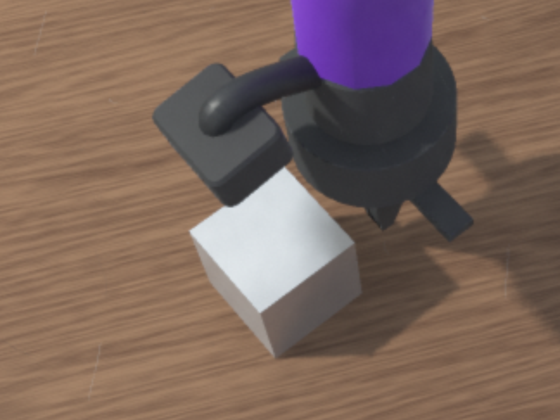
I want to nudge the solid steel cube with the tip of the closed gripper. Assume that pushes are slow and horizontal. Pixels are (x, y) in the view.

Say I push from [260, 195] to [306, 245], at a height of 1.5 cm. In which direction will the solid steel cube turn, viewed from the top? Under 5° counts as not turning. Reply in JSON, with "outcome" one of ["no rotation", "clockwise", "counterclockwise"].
{"outcome": "clockwise"}
